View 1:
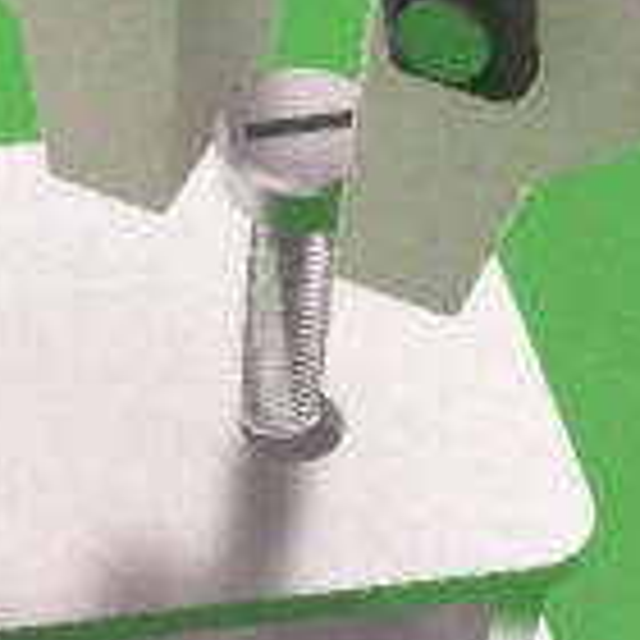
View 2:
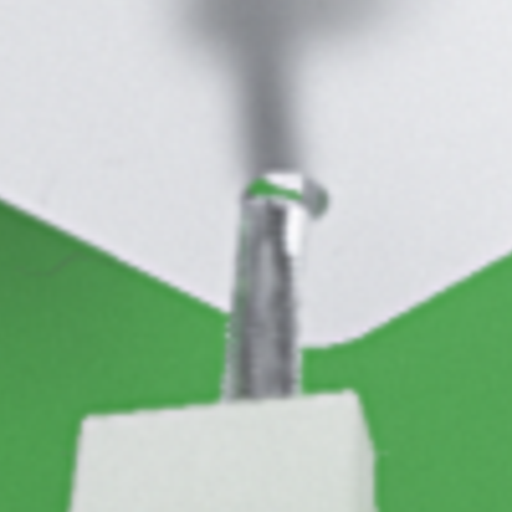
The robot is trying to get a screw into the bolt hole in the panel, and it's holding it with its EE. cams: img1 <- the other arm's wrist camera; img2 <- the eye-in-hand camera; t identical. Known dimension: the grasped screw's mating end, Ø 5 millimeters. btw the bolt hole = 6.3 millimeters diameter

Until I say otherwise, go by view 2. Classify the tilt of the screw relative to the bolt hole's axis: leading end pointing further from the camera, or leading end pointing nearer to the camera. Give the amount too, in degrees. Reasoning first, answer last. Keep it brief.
Leading end at (273, 215)
10 mm back along its center line: (264, 341)
If it were straight, that would be at (274, 340)
The difference has a component of 1.0 px further from the camera
At about 8.4 px/mm, that's 1.0 / 8.4 = 0.1 mm
Its back end leans asin(0.1 / 10) = 1° that way, so its leading end points nearer to the camera
Answer: nearer, 1 degree
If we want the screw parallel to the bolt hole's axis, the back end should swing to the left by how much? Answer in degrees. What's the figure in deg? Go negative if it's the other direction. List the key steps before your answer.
Leading end at (273, 215)
10 mm back along its center line: (264, 341)
If it were straight, that would be at (274, 340)
The difference has a component of 10.4 px to the left
At about 15.46 px/mm, that's 10.4 / 15.46 = 0.7 mm
Its back end leans asin(0.7 / 10) = 4° that way, so its leading end points to the right
Answer: -4
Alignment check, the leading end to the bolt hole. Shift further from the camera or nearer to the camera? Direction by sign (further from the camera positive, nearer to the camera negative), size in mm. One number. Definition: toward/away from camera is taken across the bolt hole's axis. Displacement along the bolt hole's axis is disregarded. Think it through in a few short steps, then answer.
View 2: leading end at (273, 215), bolt hole at (284, 201)
View 1: leading end at (278, 406), bolt hole at (291, 423)
Let g be the gap along the axis, d the offset away from view 2's camera, and s the offset to the right in view 2
s ≈ -0.7 mm
In view 2 it looks 0.9 mm out along the axis: 0.8 g + 0.6 d = 0.9
In view 1 it looks -0.9 mm across the axis (right is positive): 0.89 d + 0.46 s = -0.9
Solving: g = 1.6 mm, d = -0.6 mm
Answer: 0.6
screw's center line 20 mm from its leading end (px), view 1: (299, 177)
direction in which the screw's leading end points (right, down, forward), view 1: [0.04, 0.66, 0.75]
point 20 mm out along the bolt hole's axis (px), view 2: (287, 461)
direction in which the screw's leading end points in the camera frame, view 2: [0.07, -0.76, 0.65]
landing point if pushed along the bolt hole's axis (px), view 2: (273, 196)
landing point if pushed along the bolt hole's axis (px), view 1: (276, 425)
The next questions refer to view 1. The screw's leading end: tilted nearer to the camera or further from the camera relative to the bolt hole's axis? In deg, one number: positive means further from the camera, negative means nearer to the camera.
4
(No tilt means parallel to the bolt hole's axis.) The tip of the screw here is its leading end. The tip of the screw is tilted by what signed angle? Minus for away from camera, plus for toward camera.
-4°
